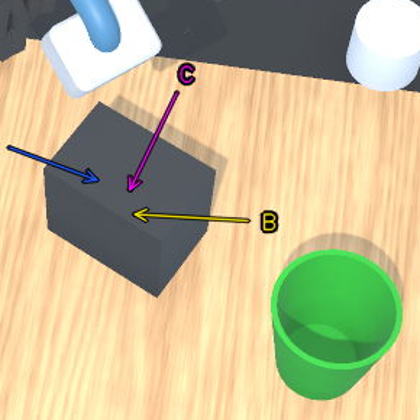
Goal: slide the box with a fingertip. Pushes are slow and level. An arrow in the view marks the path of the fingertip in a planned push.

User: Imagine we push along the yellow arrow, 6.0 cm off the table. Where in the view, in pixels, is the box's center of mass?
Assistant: (128, 200)

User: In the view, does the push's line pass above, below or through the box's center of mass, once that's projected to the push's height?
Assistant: Below it

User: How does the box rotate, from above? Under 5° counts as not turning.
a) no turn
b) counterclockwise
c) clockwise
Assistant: c
